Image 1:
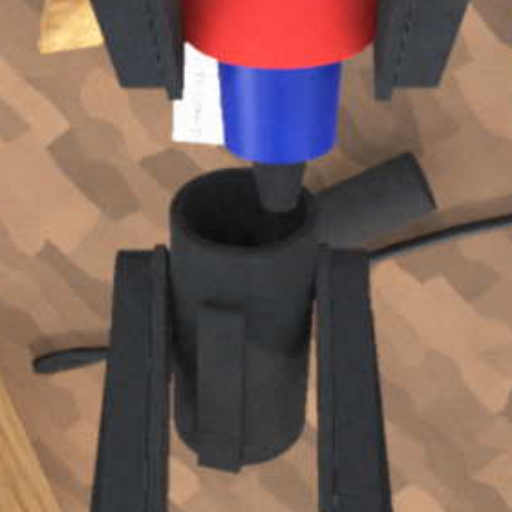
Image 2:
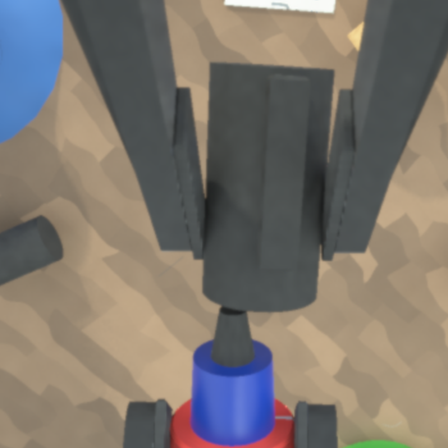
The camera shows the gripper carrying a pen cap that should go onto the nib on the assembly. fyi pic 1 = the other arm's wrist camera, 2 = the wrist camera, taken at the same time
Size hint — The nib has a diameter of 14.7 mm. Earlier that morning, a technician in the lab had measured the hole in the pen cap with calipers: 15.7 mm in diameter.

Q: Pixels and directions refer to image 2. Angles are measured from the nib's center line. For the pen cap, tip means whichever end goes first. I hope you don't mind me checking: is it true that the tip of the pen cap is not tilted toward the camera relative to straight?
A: No

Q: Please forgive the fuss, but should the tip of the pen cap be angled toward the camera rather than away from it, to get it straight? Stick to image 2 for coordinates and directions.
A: No

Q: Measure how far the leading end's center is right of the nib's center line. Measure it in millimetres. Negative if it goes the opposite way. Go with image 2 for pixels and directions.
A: 4.3

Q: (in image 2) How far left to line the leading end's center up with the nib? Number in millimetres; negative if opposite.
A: 4.3

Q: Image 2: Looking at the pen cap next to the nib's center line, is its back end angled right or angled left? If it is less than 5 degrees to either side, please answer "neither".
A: neither

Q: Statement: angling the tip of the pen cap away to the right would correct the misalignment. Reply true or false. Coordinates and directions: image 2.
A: true

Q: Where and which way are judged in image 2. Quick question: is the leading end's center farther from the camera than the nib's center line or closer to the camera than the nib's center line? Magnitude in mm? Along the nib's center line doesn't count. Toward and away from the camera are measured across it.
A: Farther, 2.1 mm

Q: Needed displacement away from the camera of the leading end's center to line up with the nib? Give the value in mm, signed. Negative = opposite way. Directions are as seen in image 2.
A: -2.1
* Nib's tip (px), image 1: (279, 203)
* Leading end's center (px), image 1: (245, 207)
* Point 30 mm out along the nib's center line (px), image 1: (279, 403)
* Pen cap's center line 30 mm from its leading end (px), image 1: (240, 383)
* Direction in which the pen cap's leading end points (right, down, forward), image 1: [0.04, -0.85, -0.52]
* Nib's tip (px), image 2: (232, 309)
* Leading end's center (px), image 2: (259, 294)
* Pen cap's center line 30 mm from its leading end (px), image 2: (270, 105)
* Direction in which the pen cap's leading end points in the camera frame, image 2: [-0.06, 0.95, 0.29]
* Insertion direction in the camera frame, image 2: [-0.02, 0.91, 0.42]
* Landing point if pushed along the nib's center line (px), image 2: (259, 304)
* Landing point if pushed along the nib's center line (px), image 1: (244, 195)

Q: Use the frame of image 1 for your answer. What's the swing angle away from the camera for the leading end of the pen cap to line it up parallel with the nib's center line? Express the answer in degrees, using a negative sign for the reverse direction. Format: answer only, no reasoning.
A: 8

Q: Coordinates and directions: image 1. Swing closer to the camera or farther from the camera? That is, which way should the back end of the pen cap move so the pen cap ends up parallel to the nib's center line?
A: Closer

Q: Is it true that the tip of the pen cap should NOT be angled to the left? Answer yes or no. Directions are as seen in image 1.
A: no

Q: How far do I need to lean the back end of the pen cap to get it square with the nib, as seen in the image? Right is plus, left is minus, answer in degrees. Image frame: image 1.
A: 2°
